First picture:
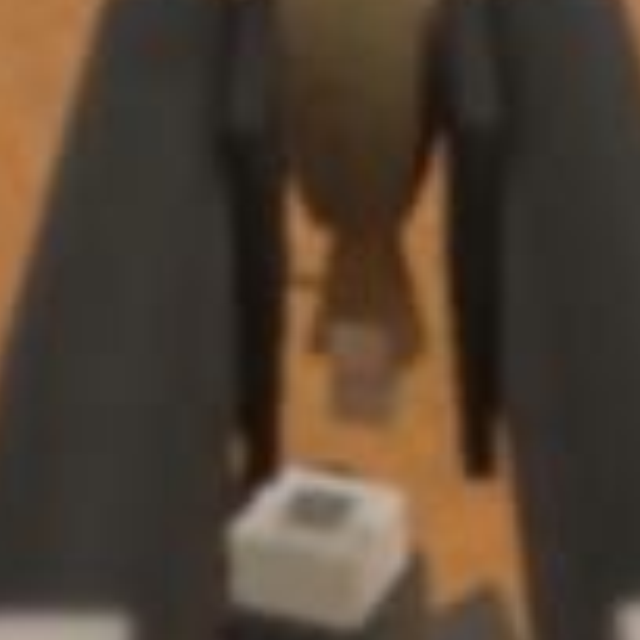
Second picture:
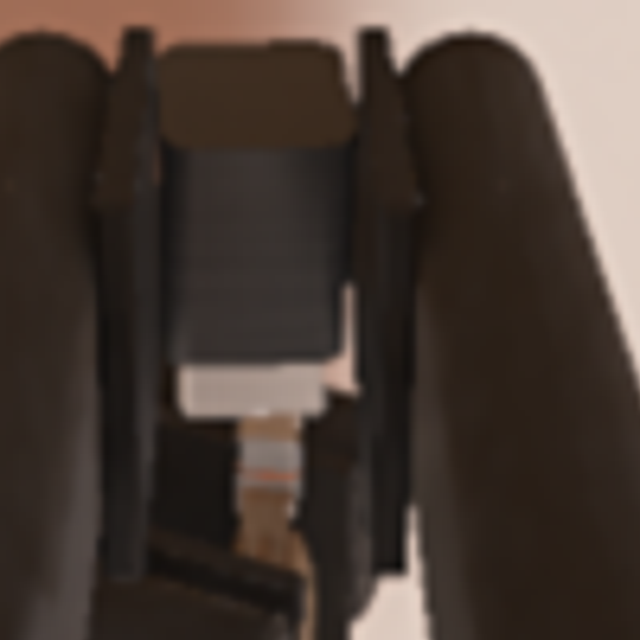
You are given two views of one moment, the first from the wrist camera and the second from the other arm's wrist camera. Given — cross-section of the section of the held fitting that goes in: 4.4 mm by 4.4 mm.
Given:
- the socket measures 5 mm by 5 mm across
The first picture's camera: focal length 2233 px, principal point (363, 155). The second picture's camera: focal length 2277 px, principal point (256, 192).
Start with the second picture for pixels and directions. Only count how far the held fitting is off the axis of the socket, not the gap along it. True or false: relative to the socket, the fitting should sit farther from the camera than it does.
False
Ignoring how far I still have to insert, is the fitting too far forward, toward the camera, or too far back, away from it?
It's too far back.
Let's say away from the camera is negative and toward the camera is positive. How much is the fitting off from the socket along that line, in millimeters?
-3.7 mm
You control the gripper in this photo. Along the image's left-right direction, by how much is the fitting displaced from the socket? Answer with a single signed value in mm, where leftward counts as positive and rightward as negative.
-1.5 mm
